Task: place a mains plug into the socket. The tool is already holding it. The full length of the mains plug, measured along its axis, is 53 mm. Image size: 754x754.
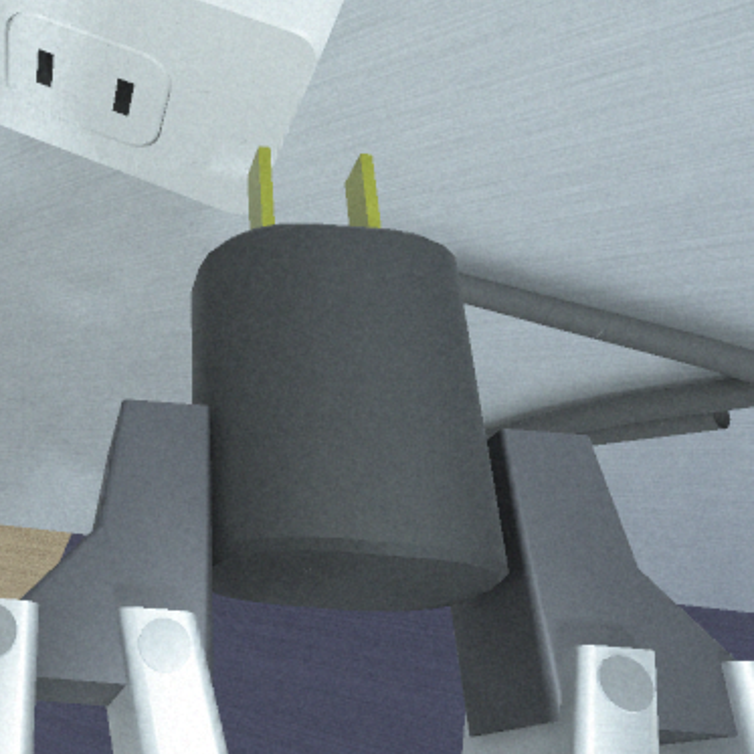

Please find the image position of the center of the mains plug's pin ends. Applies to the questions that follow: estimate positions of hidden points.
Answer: (308,163)
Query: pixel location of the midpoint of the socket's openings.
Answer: (83,83)
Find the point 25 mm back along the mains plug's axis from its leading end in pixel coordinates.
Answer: (322,337)
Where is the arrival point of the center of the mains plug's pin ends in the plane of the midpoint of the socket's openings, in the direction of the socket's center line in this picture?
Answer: (327,113)
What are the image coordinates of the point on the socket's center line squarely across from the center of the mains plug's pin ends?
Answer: (59,126)
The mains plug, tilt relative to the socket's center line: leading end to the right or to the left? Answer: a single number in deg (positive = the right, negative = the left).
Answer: -19.9
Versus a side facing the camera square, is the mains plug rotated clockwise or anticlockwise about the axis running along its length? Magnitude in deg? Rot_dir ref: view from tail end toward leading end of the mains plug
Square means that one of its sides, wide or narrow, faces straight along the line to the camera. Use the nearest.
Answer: clockwise, 18.1°
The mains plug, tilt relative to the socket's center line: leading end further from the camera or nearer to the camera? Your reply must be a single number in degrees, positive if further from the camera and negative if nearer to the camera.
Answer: 3.1
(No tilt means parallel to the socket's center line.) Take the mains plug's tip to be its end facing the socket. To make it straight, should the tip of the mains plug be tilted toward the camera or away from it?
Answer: The tip should be tilted 3.1° toward the camera.
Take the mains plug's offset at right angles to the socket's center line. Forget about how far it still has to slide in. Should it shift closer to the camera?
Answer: No
